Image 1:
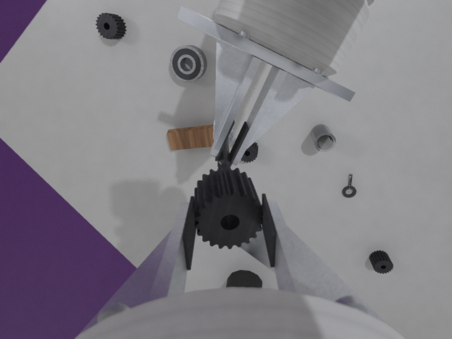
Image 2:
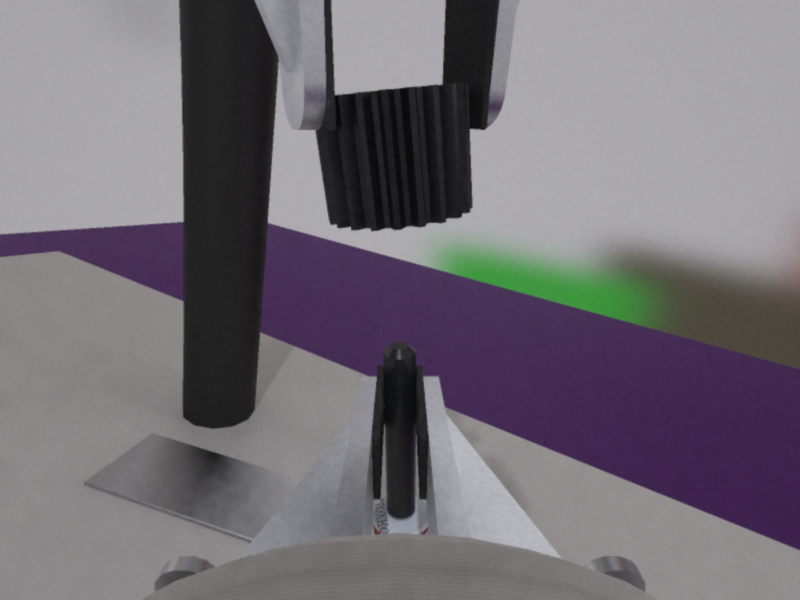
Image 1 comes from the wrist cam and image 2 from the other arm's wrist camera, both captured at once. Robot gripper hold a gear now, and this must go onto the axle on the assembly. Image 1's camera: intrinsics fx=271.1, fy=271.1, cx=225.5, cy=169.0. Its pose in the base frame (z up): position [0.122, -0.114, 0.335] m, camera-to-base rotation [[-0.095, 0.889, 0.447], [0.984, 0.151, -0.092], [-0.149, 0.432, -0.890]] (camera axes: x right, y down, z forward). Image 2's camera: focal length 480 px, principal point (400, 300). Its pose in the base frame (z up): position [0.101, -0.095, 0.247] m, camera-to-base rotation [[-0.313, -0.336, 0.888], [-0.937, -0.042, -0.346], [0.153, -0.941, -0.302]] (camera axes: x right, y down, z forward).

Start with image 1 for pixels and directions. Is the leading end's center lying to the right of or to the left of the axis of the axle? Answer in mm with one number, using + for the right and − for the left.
0.1

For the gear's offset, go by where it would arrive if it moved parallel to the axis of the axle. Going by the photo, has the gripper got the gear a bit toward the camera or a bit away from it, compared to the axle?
A bit toward the camera, 1.3 mm.

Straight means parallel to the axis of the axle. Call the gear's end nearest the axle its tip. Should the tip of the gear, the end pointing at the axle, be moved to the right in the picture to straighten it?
Yes

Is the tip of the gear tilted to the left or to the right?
The tip is tilted to the left.
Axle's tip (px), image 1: (223, 166)
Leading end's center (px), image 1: (224, 192)
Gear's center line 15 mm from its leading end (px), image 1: (228, 213)
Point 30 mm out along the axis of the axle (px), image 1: (224, 198)
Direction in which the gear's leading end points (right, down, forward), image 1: [-0.11, -0.46, 0.88]
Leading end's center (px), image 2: (400, 212)
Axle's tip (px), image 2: (399, 345)
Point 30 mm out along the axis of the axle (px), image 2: (397, 195)
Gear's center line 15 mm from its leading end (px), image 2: (392, 125)
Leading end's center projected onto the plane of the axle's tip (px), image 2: (401, 348)
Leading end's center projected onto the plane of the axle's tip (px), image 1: (224, 164)
